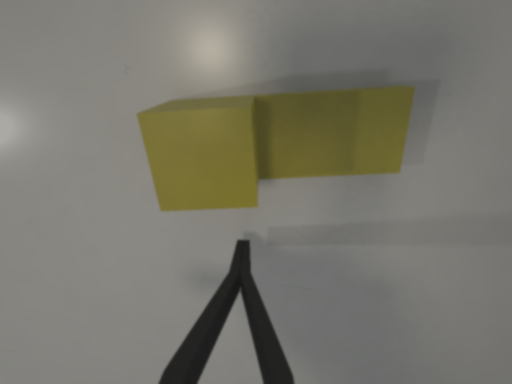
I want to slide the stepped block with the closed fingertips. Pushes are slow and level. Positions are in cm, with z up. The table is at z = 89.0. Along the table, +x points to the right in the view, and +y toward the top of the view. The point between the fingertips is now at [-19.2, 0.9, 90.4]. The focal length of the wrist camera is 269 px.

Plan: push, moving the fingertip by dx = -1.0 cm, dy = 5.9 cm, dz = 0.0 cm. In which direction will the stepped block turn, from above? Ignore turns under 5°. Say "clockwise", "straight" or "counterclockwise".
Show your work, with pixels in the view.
The push goes from [243, 249] to [223, 163].
In the view, it goes mostly up.
The center of mass is at [247, 144].
The push's line passes left of the center of mass.
Pushing up, left of the center of mass, turns it clockwise.
Answer: clockwise
